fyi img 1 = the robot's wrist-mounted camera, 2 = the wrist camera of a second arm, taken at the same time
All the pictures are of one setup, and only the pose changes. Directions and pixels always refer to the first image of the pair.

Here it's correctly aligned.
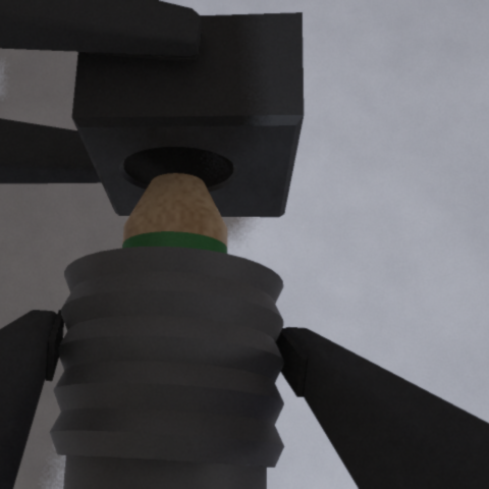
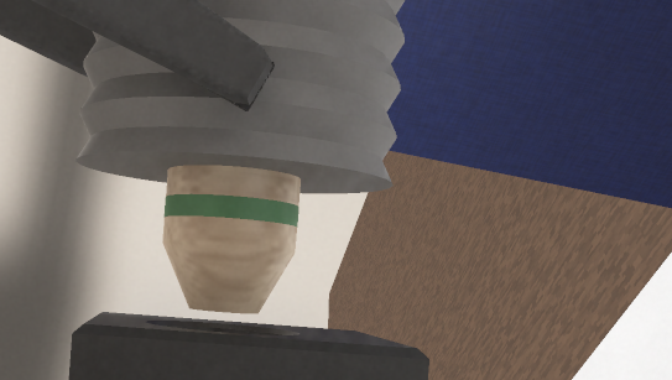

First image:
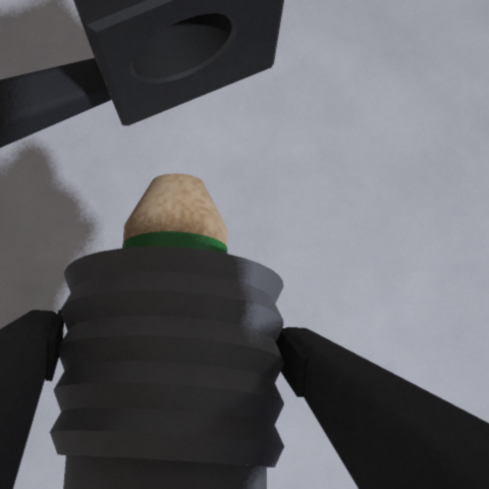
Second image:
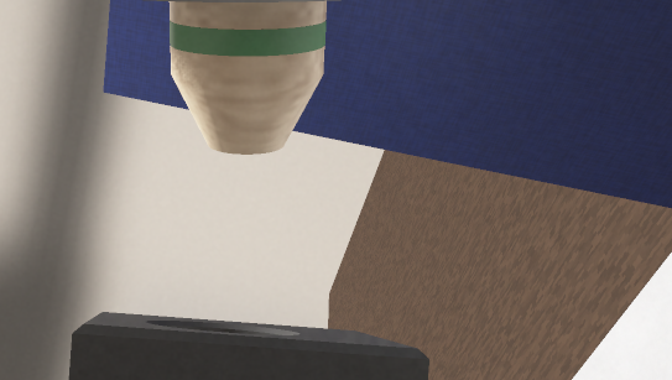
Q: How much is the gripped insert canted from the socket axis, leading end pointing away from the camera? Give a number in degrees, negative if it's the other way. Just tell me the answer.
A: 9
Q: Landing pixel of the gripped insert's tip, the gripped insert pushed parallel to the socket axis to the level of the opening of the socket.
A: [131, 73]
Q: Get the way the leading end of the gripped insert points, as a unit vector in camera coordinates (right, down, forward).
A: [0.06, -0.95, 0.30]

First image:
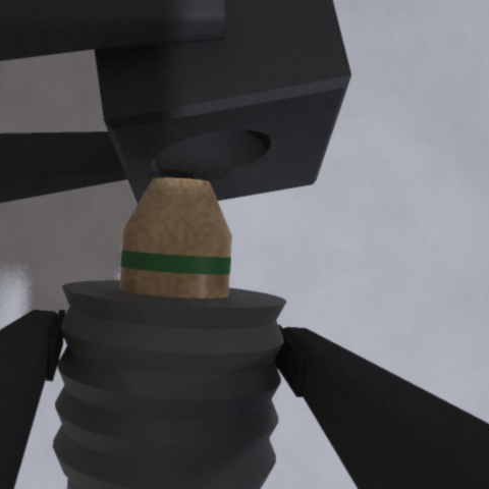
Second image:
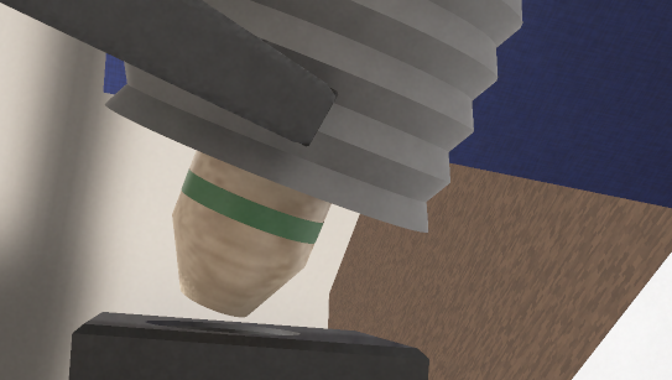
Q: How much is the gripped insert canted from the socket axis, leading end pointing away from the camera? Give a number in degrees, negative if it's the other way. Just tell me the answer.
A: -16
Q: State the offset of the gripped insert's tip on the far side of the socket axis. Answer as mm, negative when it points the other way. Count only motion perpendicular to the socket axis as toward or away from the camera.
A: -2.5
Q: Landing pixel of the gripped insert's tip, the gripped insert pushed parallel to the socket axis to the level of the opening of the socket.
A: [177, 160]
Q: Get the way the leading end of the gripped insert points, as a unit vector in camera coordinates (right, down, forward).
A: [0.06, -1.00, -0.02]
